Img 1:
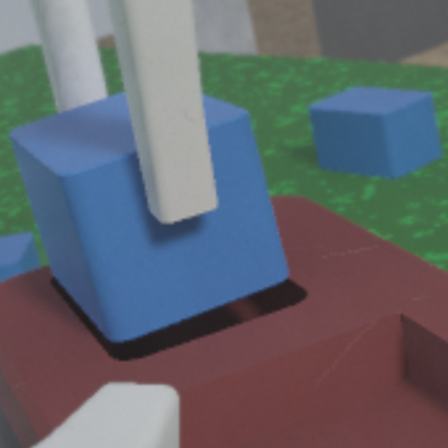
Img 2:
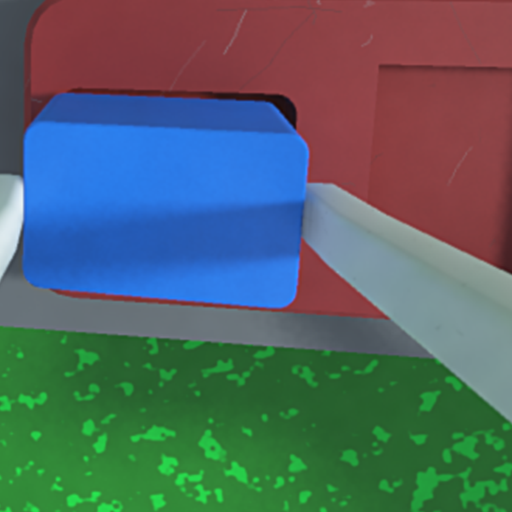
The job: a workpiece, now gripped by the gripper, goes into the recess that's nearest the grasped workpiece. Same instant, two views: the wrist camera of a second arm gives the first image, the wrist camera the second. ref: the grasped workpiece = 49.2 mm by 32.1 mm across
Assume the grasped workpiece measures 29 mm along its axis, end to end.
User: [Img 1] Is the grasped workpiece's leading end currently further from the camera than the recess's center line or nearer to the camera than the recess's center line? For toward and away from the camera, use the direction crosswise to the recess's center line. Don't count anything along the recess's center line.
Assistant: further
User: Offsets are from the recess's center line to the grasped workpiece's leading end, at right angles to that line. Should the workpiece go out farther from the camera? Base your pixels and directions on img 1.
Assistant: No
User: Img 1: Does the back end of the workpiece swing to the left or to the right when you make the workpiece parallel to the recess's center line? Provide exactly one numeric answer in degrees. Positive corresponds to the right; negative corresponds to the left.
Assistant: 3
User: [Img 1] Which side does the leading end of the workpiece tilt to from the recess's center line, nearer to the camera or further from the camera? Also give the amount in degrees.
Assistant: 1° nearer
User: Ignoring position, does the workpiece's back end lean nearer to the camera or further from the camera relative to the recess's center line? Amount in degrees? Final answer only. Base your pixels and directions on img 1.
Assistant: 1° further
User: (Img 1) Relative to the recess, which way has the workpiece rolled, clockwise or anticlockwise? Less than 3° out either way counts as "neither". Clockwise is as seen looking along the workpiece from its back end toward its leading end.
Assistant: neither
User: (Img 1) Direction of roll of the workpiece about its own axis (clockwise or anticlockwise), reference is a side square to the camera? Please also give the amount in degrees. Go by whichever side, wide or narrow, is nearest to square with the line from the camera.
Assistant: 12° anticlockwise
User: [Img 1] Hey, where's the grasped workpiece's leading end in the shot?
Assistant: (162, 274)
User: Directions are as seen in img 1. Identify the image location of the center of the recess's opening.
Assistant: (169, 286)
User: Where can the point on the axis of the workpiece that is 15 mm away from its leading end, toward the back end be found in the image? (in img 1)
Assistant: (139, 196)
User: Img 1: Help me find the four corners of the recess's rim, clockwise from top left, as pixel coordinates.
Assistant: (45, 276), (209, 223), (317, 297), (118, 366)
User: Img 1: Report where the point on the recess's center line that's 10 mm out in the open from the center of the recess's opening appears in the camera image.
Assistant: (156, 233)
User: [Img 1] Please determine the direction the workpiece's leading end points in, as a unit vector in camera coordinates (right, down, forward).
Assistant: [0.23, 0.92, 0.33]
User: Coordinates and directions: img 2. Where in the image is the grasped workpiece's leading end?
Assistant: (158, 168)
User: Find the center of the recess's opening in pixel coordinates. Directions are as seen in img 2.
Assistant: (172, 167)
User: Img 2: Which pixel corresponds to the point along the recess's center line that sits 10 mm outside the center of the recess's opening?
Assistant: (175, 179)
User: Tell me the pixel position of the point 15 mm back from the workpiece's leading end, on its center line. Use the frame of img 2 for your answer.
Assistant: (158, 190)
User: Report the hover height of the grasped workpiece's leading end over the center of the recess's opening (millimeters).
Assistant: 1.3
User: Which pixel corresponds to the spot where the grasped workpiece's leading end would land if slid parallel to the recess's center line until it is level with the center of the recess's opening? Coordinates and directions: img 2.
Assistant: (158, 166)
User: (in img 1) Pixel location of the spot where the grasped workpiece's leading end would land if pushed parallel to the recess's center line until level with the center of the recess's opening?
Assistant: (163, 281)
